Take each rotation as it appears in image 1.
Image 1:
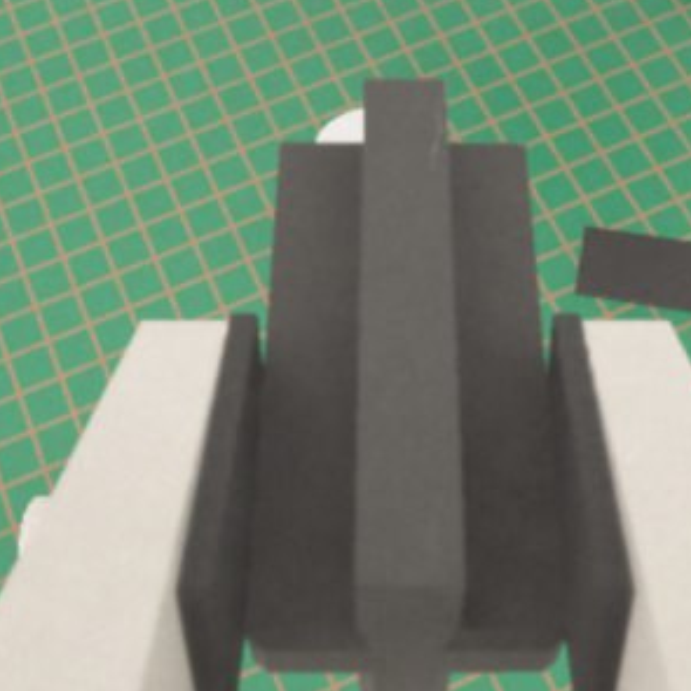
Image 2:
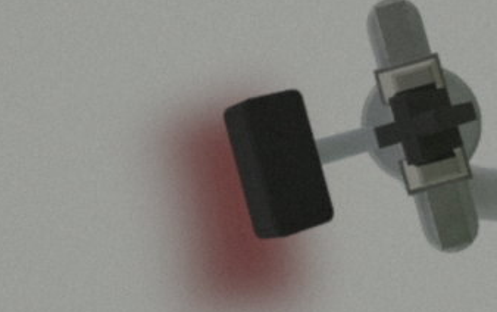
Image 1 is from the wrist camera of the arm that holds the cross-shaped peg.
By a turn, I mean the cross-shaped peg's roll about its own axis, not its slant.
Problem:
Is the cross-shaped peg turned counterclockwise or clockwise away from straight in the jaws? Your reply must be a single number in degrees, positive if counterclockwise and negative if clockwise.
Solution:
-1
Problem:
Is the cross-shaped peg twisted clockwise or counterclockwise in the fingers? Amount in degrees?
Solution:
Clockwise, 1 degree
